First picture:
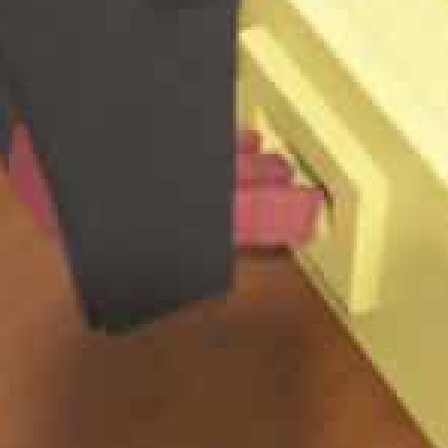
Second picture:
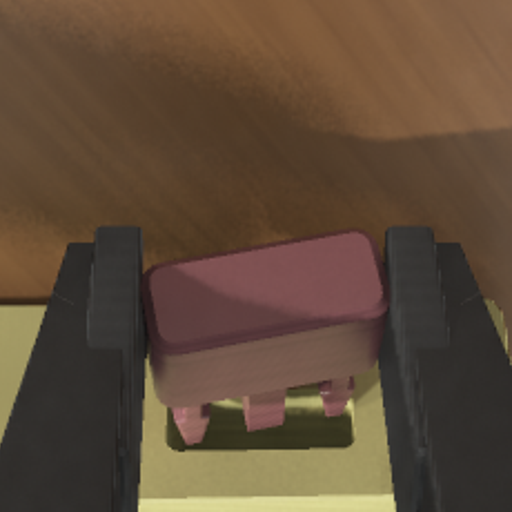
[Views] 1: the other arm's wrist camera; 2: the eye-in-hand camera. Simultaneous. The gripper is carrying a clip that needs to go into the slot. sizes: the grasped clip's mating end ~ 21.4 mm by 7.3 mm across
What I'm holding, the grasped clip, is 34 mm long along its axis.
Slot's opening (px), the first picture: (292, 171)
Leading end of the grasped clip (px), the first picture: (284, 184)
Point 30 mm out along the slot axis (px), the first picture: (81, 232)
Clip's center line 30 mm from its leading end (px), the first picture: (75, 191)
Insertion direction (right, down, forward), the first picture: [0.88, -0.25, 0.42]
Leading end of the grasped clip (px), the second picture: (258, 400)
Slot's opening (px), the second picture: (260, 419)
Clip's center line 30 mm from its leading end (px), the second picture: (264, 302)
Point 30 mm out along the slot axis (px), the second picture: (253, 258)
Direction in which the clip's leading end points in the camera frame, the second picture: [0.00, 0.57, 0.82]
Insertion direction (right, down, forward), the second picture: [0.04, 0.77, 0.64]
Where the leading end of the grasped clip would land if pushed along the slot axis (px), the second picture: (259, 406)
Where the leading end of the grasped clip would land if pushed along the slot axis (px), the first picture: (292, 182)
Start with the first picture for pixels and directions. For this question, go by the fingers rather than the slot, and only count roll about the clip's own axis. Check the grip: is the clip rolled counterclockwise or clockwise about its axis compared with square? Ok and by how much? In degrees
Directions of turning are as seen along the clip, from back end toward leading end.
Counterclockwise, 11 deg
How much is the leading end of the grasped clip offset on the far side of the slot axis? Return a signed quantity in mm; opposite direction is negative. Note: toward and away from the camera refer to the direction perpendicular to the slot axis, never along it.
1
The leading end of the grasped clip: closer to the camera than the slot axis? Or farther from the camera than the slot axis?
Farther
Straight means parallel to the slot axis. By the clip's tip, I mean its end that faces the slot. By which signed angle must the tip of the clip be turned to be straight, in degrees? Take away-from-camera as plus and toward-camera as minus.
-9°
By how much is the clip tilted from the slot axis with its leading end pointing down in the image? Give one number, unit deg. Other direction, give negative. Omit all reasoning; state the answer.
13
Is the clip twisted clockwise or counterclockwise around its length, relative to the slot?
Counterclockwise
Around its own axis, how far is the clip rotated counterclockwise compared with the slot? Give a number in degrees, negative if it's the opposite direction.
11
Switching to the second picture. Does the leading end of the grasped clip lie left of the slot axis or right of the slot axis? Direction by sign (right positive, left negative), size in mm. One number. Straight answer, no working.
0
